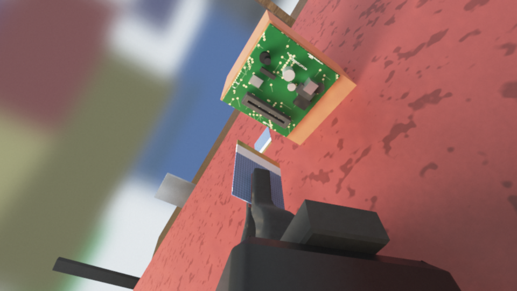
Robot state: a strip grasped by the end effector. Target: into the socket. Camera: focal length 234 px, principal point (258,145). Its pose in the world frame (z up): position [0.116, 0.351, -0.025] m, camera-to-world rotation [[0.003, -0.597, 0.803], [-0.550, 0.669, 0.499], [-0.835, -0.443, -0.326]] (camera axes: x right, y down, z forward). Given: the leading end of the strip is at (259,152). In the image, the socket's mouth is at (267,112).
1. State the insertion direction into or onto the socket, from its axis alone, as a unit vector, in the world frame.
[1.00, 0.01, 0.00]
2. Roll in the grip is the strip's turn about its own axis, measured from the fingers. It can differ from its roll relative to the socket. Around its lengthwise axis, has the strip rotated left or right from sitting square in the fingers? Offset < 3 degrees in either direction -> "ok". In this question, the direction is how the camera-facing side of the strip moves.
Right
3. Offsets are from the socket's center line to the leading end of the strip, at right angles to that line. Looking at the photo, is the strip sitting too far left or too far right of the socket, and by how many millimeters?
Too far left, 5.5 mm
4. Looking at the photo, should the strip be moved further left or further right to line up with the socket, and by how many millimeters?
Further right, 5.5 mm
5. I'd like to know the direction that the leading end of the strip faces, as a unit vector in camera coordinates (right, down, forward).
[-0.01, -0.61, 0.79]
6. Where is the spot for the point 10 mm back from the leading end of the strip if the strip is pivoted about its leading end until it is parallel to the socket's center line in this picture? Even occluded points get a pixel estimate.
(259,164)
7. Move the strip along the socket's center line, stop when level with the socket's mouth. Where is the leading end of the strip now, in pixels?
(258,118)
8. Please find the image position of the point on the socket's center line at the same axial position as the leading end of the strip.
(269,145)
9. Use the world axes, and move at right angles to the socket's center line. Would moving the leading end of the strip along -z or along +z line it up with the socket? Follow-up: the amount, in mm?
-z, 1.8 mm
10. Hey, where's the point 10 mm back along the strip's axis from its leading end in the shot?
(259,164)
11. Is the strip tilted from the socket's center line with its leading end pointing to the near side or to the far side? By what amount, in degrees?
Near side, 1.3 degrees
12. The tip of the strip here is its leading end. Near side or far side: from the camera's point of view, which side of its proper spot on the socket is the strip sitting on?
Far side
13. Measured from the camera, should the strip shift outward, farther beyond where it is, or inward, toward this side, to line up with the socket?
Inward
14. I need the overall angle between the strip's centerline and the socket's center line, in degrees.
1.4 degrees
